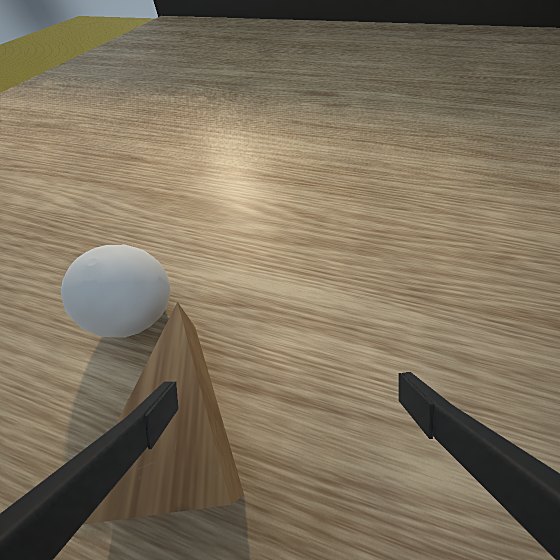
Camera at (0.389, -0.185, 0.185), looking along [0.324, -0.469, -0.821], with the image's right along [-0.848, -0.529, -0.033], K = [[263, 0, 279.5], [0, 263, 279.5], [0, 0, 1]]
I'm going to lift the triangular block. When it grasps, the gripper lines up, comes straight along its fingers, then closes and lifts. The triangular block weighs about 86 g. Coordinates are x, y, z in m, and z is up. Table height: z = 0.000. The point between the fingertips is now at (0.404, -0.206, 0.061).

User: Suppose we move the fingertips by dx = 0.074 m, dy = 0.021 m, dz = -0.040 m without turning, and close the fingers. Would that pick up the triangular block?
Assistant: Yes.

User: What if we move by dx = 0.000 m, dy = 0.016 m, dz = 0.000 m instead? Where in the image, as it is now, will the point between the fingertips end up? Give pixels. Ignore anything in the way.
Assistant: (266, 426)

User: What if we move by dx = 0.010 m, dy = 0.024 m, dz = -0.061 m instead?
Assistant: (253, 440)

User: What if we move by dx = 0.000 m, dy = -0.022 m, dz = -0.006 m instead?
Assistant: (310, 353)

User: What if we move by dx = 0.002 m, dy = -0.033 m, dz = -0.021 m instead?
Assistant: (314, 345)

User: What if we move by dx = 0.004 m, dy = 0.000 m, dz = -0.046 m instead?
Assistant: (282, 404)
